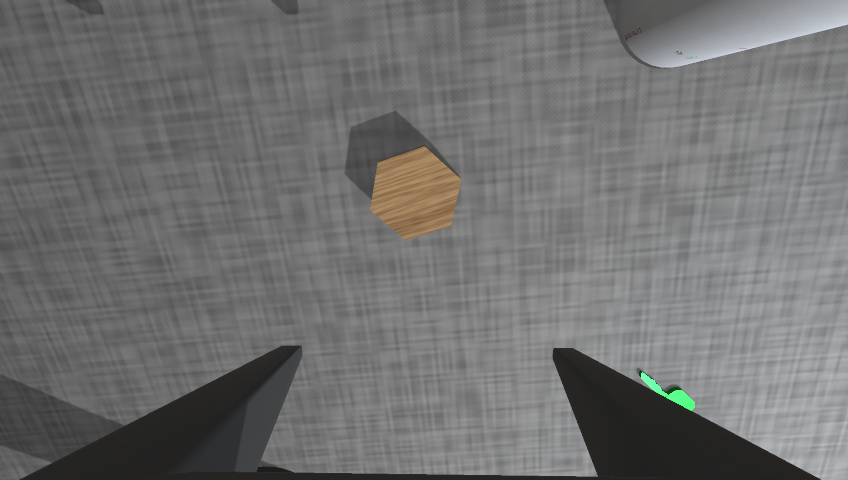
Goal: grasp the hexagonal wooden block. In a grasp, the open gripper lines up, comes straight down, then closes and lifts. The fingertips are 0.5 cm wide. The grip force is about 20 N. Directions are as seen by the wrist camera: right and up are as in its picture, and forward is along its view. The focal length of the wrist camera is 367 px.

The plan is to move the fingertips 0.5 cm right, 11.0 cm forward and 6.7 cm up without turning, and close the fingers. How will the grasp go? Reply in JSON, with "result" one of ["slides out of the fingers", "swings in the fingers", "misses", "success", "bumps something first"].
{"result": "success"}
